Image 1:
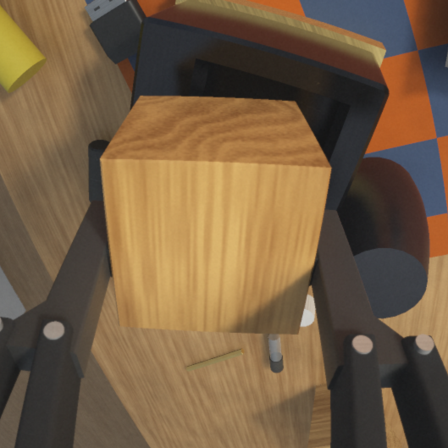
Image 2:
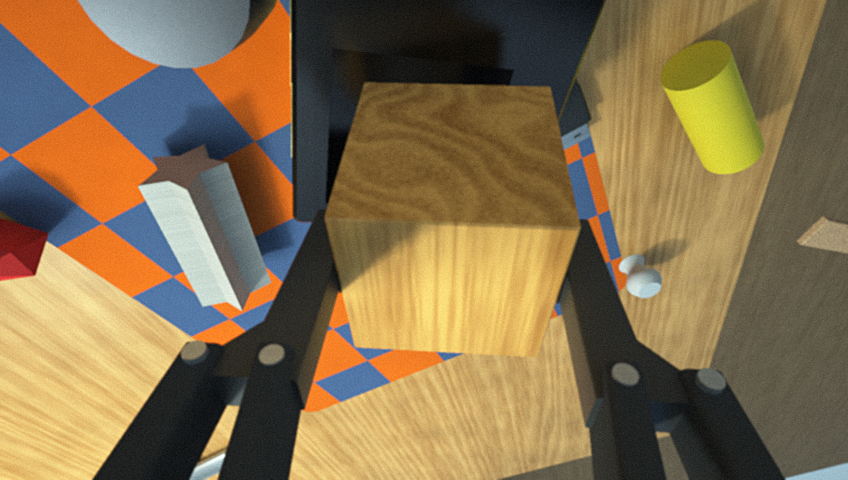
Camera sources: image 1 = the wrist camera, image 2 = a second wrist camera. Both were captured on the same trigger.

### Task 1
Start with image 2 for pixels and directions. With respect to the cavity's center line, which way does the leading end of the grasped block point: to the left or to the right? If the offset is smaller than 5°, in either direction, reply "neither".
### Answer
right
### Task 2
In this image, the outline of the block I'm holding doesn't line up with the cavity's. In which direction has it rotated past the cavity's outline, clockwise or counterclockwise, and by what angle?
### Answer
Counterclockwise, 11°.
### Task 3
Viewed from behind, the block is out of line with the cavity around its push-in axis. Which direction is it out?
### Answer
Counterclockwise
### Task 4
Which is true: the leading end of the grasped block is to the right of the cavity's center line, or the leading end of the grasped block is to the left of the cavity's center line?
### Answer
right
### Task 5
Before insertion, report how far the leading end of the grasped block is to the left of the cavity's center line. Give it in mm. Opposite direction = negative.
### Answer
-11.5
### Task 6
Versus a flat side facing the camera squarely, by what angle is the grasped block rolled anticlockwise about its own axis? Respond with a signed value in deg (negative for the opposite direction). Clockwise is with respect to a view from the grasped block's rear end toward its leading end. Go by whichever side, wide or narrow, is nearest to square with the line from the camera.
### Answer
0
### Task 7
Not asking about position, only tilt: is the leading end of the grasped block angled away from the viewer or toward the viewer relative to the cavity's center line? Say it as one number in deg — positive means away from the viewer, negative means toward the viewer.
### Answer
-2
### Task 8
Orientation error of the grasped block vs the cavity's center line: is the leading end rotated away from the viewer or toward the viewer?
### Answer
toward
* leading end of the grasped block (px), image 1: [215, 167]
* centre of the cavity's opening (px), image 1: [253, 148]
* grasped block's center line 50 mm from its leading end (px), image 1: [212, 245]
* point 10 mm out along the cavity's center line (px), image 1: [249, 160]
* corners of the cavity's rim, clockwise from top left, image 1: [195, 58], [350, 105], [301, 229], [171, 187]
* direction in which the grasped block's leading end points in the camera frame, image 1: [0.07, -0.53, 0.85]
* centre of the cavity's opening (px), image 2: [412, 141]
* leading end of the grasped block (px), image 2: [453, 158]
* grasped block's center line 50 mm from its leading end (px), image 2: [448, 278]
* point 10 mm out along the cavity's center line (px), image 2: [416, 156]
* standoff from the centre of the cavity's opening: 15.5 mm
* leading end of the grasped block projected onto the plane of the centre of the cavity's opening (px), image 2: [444, 134]
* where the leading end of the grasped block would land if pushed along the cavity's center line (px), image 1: [224, 149]
